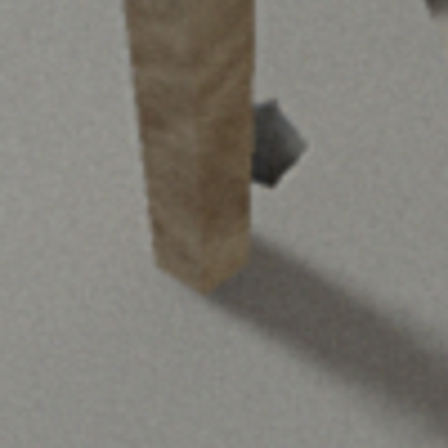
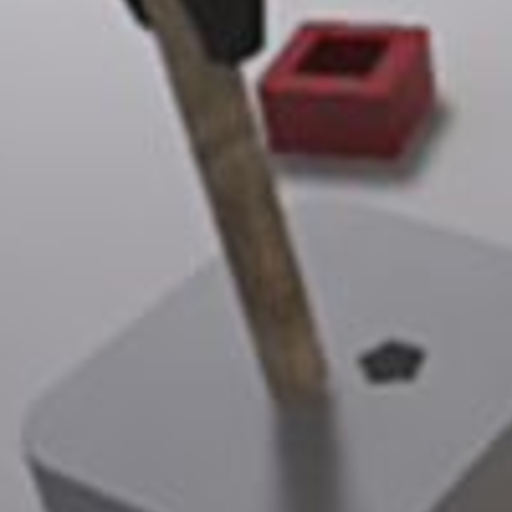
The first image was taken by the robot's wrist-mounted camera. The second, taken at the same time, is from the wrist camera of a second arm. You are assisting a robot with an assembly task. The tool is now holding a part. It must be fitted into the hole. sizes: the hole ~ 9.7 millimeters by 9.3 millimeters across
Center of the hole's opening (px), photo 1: x=258, y=143
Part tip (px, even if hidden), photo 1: x=201, y=252
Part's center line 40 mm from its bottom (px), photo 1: x=191, y=45
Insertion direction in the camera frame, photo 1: [0.01, 0.46, 0.89]
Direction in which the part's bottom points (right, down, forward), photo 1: [0.05, 0.41, 0.91]
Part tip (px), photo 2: x=298, y=384
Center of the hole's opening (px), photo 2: x=392, y=362
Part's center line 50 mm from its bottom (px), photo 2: x=202, y=71
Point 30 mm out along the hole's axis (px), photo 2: x=361, y=181
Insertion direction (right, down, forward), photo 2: [0.09, 0.81, 0.58]
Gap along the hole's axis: 0.4 mm
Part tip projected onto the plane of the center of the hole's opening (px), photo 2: x=298, y=386
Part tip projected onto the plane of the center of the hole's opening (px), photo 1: x=201, y=254
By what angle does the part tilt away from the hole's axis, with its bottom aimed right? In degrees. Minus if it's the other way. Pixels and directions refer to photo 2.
4
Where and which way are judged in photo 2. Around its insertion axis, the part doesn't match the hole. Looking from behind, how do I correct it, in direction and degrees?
Counter-clockwise by 12°
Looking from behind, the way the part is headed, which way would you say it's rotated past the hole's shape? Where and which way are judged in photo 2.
Clockwise.
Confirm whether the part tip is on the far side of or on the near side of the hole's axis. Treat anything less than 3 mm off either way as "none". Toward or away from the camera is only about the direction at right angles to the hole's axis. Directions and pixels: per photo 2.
none
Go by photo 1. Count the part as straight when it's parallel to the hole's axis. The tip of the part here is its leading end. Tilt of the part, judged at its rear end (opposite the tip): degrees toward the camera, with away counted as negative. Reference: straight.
3°
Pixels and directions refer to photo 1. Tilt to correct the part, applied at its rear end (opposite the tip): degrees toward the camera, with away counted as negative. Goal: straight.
-3°
